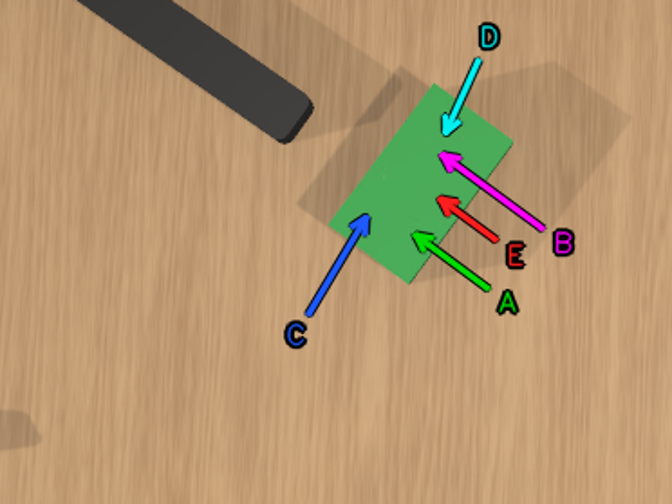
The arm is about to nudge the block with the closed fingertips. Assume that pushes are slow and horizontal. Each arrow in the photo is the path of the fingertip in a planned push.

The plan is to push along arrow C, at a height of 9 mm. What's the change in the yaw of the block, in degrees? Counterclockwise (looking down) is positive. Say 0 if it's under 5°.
-9
